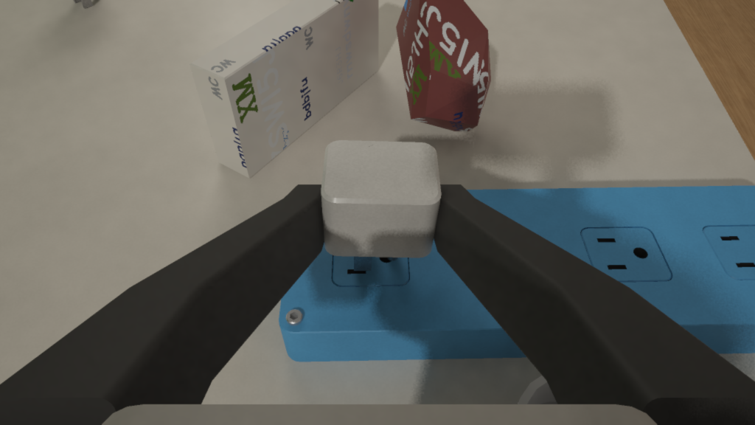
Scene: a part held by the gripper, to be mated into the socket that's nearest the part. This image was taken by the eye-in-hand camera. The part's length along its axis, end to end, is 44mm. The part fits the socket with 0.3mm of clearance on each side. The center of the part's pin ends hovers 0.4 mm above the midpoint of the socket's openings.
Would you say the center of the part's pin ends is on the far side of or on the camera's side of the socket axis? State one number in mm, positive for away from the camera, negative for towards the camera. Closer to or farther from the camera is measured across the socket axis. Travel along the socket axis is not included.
0
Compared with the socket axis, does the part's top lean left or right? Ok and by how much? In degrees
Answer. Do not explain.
2° right
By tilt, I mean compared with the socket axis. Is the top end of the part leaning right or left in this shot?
Right.
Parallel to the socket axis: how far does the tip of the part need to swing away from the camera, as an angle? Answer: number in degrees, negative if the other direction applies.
0
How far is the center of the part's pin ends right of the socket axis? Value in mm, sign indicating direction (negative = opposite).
+2
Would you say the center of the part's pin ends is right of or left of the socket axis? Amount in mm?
2 mm right
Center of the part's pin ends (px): [376, 256]
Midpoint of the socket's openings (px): [370, 257]
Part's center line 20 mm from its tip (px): [378, 220]
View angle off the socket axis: 37°
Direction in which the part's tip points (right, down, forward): [-0.04, 0.67, 0.74]
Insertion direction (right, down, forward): [0.00, 0.67, 0.74]
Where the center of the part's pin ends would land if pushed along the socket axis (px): [376, 256]
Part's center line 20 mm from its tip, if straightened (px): [376, 220]
